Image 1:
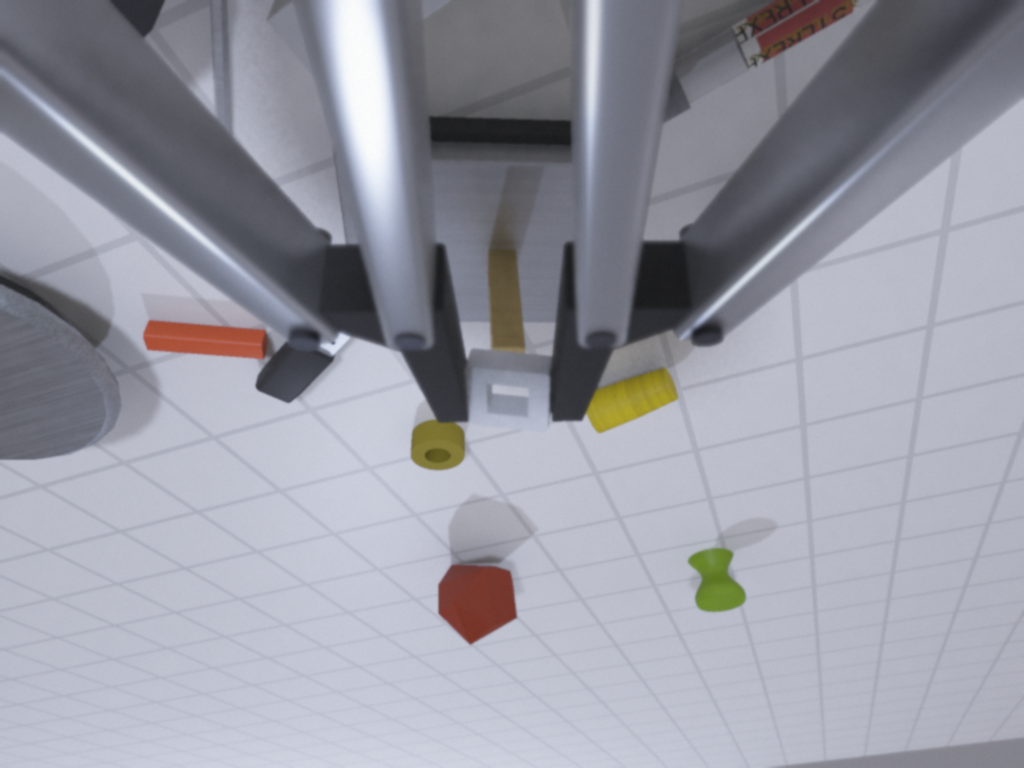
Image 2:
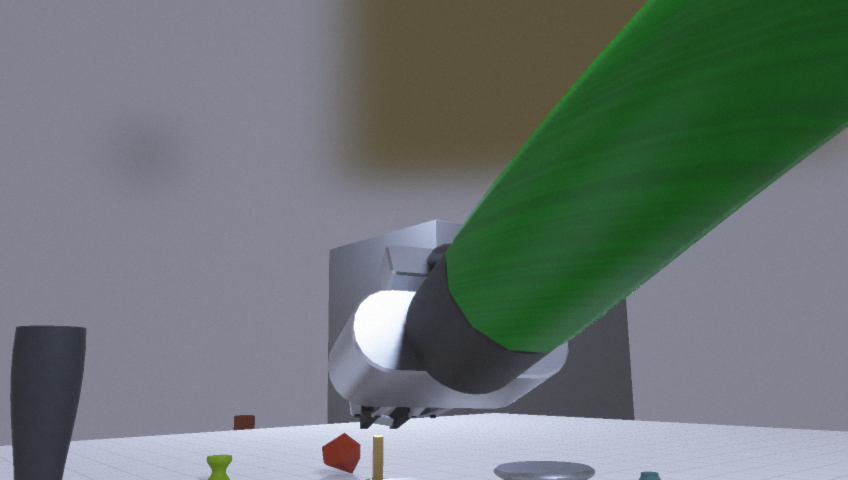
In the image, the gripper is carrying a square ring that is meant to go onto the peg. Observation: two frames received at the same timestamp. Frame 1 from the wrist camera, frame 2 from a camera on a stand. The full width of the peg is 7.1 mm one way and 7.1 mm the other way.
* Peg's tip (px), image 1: (508, 359)
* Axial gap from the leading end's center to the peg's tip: 10.2 mm
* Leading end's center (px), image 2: (379, 423)
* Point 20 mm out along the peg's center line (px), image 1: (513, 427)
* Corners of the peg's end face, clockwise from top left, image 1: (492, 347), (525, 347), (523, 371), (491, 371)
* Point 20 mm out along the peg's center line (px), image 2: (378, 409)
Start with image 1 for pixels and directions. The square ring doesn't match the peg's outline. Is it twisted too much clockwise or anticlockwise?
anticlockwise
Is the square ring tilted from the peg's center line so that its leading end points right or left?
Right
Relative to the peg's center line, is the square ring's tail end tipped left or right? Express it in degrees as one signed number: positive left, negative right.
12
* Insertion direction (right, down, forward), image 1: [-0.05, -0.70, 0.72]
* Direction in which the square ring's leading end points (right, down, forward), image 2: [-0.21, 0.97, -0.16]
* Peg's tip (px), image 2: (378, 435)
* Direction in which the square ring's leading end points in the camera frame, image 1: [0.16, -0.69, 0.70]
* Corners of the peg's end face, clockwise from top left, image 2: (373, 435), (381, 434), (383, 436), (374, 437)
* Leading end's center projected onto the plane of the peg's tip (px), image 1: (509, 348)
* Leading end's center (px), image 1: (512, 380)
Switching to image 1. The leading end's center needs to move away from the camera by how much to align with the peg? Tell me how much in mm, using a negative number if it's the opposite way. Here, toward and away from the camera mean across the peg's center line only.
3.4
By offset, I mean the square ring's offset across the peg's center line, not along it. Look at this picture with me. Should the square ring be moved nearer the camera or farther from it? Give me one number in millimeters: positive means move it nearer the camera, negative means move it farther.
-3.4 mm
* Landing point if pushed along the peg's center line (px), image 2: (379, 436)
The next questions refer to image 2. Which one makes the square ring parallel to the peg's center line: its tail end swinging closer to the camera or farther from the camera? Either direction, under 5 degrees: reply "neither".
neither
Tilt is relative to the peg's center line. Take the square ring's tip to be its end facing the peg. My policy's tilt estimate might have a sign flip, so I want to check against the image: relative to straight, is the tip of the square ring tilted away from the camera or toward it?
The tip is tilted toward the camera.
